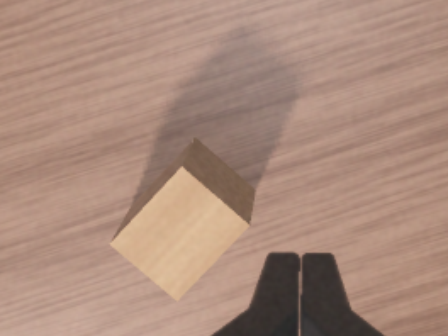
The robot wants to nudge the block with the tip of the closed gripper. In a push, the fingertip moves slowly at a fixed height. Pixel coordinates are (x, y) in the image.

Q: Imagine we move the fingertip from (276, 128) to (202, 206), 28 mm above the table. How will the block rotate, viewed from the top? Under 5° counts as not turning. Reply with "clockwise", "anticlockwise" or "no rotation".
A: no rotation
